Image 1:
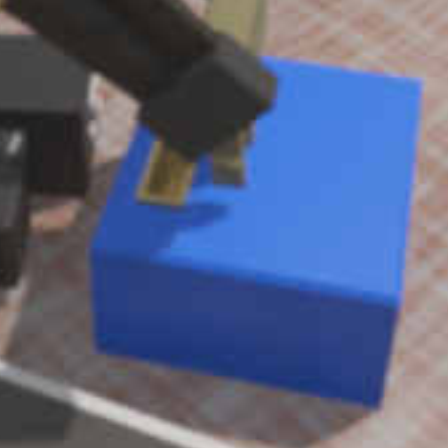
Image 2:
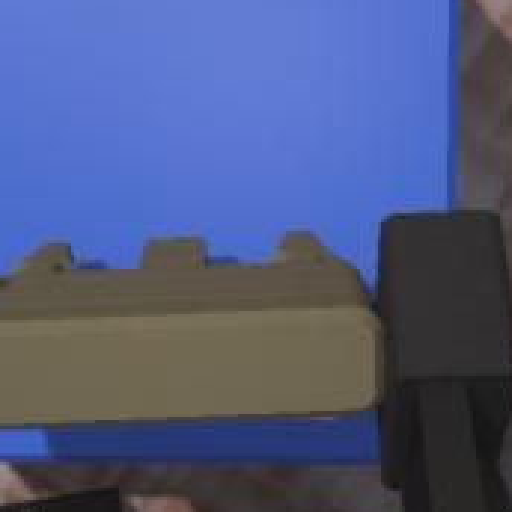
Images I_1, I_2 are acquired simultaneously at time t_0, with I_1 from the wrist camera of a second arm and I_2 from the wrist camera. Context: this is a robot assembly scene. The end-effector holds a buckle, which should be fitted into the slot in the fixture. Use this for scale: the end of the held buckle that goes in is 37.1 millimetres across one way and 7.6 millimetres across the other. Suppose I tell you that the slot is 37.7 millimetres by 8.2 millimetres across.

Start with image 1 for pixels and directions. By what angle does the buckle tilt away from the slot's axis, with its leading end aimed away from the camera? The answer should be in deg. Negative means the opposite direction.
1
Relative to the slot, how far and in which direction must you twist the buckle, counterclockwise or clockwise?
Twist it 2° clockwise.
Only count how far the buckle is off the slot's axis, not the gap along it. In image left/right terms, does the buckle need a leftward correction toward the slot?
Yes
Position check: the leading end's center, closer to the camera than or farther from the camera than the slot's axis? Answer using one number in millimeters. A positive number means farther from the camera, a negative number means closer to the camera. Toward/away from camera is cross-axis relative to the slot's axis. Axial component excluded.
-3.0
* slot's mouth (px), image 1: (178, 142)
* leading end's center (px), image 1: (239, 137)
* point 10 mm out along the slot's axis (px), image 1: (178, 112)
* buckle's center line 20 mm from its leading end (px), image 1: (234, 75)
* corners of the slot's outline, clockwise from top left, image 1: (179, 91), (210, 95), (177, 199), (143, 193)
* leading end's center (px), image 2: (178, 266)
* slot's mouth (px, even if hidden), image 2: (180, 375)
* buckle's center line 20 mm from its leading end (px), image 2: (170, 311)
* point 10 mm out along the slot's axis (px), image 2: (174, 395)
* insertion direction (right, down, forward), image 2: [0.05, -0.13, 0.99]
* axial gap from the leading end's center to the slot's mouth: 5.3 mm
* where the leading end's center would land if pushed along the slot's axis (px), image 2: (181, 259)
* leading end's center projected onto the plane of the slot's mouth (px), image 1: (238, 153)
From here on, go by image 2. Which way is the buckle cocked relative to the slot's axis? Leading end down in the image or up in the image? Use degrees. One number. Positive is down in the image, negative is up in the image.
-5
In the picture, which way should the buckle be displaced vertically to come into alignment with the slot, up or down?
Down
